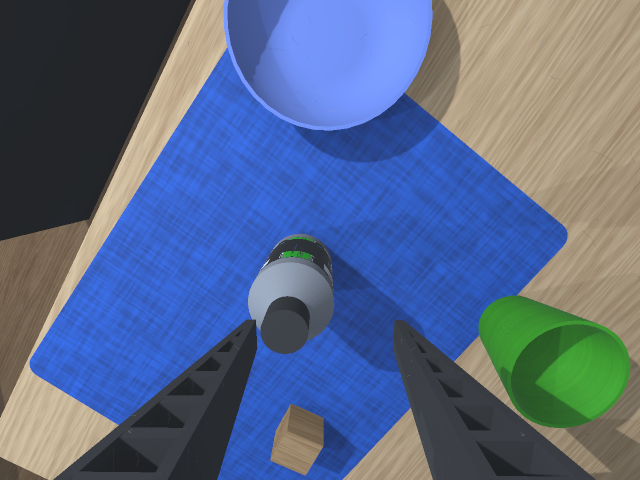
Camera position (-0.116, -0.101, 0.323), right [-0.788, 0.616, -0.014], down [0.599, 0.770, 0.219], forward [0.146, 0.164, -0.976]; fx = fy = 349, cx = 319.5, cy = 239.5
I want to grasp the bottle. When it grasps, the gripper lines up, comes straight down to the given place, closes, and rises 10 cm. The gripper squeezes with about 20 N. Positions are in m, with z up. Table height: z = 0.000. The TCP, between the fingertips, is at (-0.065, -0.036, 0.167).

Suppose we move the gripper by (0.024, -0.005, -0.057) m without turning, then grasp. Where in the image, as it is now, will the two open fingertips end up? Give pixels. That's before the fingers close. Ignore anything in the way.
(240, 308) and (342, 308)

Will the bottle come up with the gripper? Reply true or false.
true
